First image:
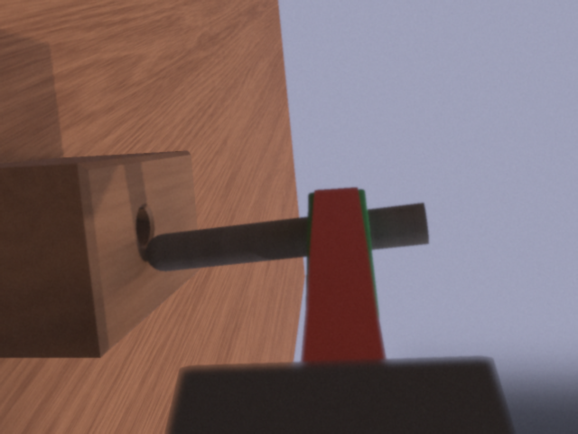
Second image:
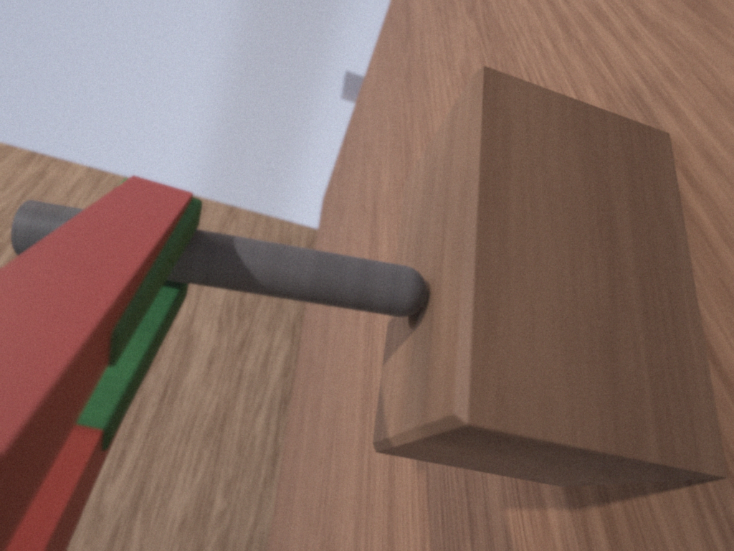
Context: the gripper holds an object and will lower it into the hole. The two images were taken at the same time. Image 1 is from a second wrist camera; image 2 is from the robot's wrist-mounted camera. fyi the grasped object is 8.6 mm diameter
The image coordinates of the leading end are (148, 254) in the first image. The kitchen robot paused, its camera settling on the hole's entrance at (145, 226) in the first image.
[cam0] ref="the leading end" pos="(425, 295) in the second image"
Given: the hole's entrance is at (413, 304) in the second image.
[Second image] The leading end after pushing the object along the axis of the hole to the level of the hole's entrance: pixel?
(426, 295)
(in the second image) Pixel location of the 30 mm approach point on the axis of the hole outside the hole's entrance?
(245, 261)
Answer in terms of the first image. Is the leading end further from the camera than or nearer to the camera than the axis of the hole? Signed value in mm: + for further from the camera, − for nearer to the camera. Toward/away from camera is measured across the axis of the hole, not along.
0
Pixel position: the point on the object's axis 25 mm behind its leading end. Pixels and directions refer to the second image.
(275, 270)
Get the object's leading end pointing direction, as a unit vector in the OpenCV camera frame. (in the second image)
[0.98, 0.17, 0.15]
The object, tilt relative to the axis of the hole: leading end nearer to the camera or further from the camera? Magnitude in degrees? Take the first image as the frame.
4 deg further
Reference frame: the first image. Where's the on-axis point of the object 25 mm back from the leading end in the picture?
(253, 242)
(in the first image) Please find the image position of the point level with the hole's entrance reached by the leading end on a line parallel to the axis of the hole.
(147, 254)
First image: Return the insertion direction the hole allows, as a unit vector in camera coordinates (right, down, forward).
[-0.99, 0.04, 0.14]
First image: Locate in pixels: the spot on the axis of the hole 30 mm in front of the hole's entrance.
(275, 221)
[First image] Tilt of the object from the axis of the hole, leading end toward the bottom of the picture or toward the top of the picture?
Down
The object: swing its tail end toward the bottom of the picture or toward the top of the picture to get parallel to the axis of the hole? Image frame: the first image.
Down
